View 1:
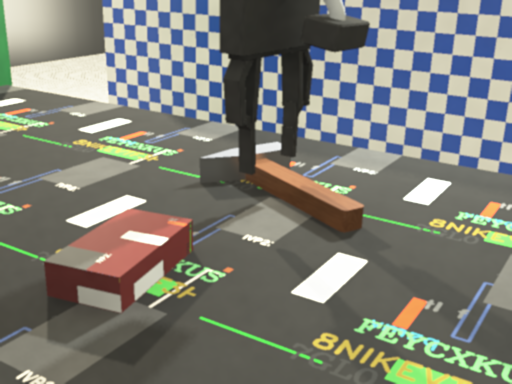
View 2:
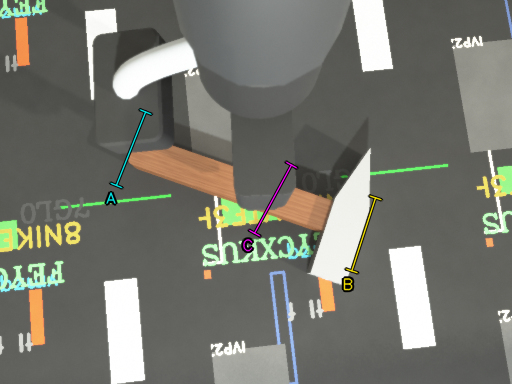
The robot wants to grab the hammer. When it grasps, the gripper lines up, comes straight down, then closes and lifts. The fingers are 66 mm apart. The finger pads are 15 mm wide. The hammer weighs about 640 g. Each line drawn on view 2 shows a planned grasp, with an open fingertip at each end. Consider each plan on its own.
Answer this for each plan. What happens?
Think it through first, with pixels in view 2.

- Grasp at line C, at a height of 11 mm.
Open fingertips: (254, 233) and (291, 165)
Way in: clear.
The fingers overlap it by 11 mm from their tips.
Width at the pads: 28 mm
Once gripped, the pads press on it about 10° from head-on.
Weight: about 640 g
Center of mass: (331, 222), 52 mm horizontally from the middle of where it's gripped
That's more twist than the pads can resist.
Answer: It swings in the fingers, since they grip too far from its center of mass.

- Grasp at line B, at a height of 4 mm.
Open fingertips: (351, 270) and (375, 197)
Way in: a finger hits the hammer at (349, 268).
Answer: A finger hits the hammer on the way in.
